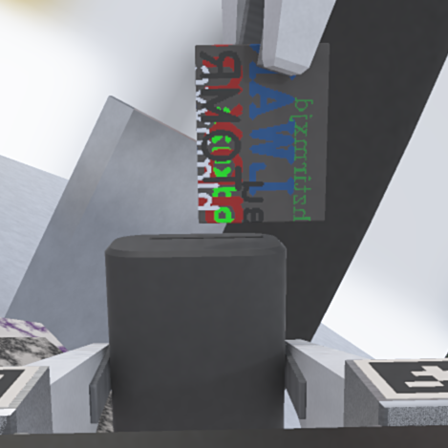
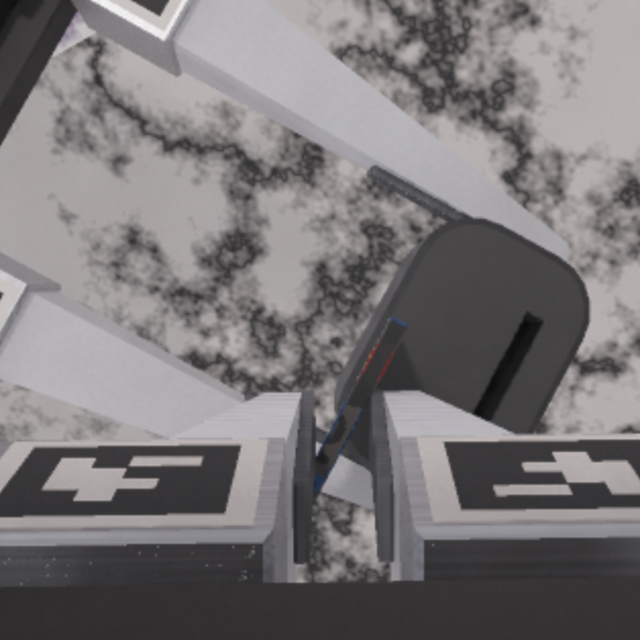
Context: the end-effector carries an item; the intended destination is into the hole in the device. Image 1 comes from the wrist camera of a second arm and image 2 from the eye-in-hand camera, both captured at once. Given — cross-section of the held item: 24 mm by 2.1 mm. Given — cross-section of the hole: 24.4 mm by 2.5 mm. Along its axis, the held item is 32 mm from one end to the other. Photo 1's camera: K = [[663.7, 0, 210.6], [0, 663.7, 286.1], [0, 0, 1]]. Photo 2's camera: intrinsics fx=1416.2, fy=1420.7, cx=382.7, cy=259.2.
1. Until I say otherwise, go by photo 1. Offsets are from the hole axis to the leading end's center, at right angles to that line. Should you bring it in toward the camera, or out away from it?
Out away from it

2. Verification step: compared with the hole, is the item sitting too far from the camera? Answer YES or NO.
NO

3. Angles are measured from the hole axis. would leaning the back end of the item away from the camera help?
yes

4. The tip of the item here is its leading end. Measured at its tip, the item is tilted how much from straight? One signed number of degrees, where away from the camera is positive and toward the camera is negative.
+2°

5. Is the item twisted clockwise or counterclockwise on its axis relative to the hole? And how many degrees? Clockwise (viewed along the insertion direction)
0°

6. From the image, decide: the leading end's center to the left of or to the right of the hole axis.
Right

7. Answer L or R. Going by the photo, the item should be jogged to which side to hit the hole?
L

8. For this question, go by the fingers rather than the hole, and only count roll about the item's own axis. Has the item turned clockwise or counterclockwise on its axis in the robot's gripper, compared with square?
Clockwise
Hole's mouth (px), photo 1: x=206, y=237
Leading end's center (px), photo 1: x=261, y=221
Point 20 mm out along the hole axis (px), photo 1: x=205, y=142
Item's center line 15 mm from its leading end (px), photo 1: x=261, y=141
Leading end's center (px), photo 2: x=348, y=411
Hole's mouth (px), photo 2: x=491, y=399
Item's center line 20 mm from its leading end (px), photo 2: x=346, y=418
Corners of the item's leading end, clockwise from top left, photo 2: x=386, y=324, x=400, y=331, x=311, y=500, x=296, y=492
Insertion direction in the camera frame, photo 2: [-0.04, 0.05, 1.00]
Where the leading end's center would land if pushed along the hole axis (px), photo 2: x=348, y=409
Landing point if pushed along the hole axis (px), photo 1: x=261, y=248
